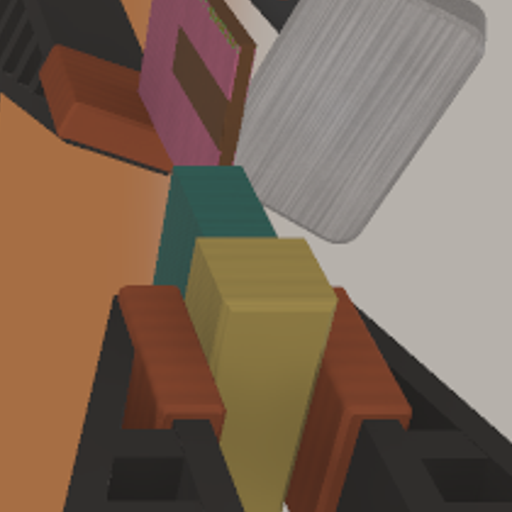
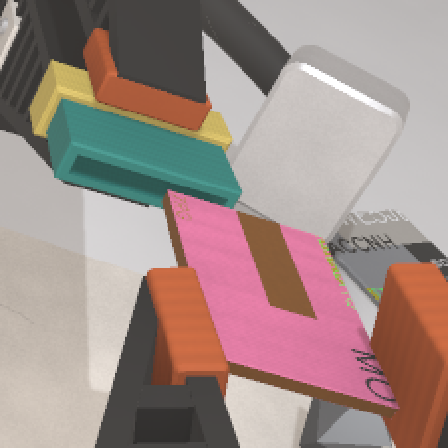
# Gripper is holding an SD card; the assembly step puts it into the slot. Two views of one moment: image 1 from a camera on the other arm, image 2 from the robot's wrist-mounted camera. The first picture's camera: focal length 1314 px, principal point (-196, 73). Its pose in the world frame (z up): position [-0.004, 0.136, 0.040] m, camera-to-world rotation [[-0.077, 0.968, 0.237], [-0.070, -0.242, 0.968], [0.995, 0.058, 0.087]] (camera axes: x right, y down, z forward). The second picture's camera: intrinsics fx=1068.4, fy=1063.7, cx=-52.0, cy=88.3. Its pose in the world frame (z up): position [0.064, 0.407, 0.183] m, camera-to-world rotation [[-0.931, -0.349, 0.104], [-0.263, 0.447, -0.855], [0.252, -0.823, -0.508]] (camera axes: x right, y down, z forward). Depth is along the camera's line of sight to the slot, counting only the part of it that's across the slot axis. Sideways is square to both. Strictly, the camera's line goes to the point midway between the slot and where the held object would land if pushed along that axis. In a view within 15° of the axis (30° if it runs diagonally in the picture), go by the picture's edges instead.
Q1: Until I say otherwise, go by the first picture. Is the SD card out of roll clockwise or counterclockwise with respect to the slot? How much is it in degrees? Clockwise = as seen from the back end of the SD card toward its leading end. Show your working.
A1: Across its leading end, its midline runs from (221, 139) to (239, 139)
Matched to the slot, that would run from (221, 139) to (239, 139)
So it's rolled about 0°
Answer: 0 deg
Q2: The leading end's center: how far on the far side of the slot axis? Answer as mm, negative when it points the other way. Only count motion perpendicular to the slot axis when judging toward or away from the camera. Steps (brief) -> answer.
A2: The first picture: leading end at (230, 139), slot at (185, 275)
The second picture: leading end at (242, 218), slot at (149, 186)
Let g be the gap along the axis, d the offset away from the first picture's camera, and s the offset to the right in the first picture
s ≈ 10.5 mm
In the first picture it looks 12.7 mm out along the axis: 0.66 g - 0.75 d + 0.04 s = 12.7
In the second picture it looks 11.0 mm across the axis (right is positive): -0.39 d + 0.92 s = 11.0
Solving: g = 14.7 mm, d = -3.4 mm
Answer: -3.4
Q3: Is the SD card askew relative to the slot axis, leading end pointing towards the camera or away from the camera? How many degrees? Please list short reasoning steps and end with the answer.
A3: Leading end at (230, 139)
30 mm back along its center line: (160, 23)
If it were straight, that would be at (167, 18)
The difference has a component of 1.6 px away from the camera
At about 6.37 px/mm, that's 1.6 / 6.37 = 0.3 mm
Its back end leans asin(0.3 / 30) = 1° that way, so its leading end points towards the camera
Answer: 1 deg towards
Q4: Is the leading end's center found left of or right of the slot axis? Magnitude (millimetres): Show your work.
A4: Leading end at (230, 139), slot at (185, 275)
Gap along the axis ≈ 15.0 mm
Pushed straight in, it lands at (270, 216)
Its miss has a component of 102.0 px right
Scale that way ≈ 9.69 px/mm
Offset = 102.0 / 9.69 = 10.5 mm
Answer: 10.5 mm right
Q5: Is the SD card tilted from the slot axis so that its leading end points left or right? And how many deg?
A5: 2 deg right
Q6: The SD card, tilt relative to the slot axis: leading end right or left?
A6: right
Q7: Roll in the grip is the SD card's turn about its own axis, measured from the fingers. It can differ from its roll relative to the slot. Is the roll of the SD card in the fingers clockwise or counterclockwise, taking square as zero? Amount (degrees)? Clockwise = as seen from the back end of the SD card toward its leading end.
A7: 20 deg clockwise
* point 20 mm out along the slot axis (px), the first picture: (143, 170)
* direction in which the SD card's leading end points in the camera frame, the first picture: [0.03, 0.47, -0.88]
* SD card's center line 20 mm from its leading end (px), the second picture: (277, 316)
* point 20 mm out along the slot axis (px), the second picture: (175, 268)
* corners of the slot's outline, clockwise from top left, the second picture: (77, 154), (228, 199), (218, 217), (68, 173)
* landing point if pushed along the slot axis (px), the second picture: (217, 160)
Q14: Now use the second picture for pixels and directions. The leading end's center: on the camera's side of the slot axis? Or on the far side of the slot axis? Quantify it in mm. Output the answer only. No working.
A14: 0.5 mm to the camera's side
